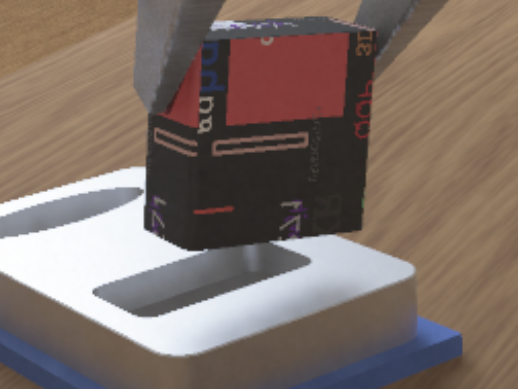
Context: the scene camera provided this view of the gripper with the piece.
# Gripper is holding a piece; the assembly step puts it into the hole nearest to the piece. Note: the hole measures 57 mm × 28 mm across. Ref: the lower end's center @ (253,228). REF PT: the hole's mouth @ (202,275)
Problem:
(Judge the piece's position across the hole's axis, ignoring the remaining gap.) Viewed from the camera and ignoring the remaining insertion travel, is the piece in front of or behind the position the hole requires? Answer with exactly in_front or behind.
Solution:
in_front

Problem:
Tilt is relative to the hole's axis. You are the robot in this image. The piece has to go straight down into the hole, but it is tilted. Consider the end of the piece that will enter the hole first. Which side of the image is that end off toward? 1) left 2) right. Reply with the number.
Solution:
1

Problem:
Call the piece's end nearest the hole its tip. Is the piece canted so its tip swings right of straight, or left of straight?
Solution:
Left

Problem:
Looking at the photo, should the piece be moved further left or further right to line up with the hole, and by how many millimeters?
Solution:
Further left, 13.8 mm

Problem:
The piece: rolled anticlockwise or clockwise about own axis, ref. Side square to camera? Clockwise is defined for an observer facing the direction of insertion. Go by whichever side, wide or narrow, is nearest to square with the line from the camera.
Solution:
anticlockwise

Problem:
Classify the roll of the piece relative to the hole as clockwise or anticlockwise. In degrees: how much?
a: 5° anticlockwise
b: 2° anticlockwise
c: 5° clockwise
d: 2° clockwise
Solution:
c

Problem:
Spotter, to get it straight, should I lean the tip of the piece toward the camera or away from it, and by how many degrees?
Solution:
Away from the camera, 5°

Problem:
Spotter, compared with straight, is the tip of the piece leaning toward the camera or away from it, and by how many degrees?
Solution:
Toward the camera, 5°
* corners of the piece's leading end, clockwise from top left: (138,227), (311,207), (367,230), (188,252)
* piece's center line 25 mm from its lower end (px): (259,132)
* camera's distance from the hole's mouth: 44.7 cm
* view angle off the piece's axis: 75°
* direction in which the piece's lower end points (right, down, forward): [-0.03, 0.97, 0.25]
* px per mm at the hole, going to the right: 3.8
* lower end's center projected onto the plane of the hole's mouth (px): (256,291)
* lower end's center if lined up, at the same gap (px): (198,214)
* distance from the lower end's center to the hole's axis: 18.9 mm
